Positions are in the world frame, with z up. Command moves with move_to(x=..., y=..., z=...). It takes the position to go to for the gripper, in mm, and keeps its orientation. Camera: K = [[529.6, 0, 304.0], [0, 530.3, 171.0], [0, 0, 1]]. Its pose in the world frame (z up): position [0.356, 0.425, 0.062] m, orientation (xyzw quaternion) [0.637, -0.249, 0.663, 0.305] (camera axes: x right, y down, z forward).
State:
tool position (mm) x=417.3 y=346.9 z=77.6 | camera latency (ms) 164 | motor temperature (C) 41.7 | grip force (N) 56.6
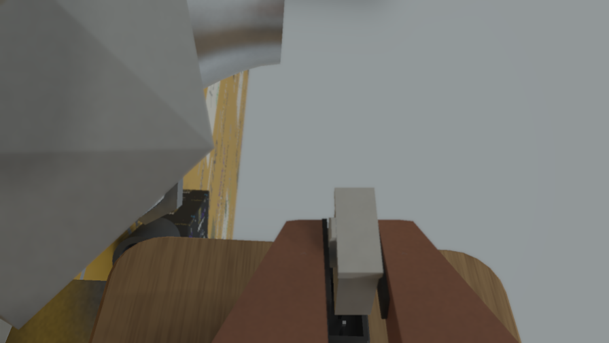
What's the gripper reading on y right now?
346.9 mm
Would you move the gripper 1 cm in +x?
move_to(x=427.3, y=346.9, z=77.6)
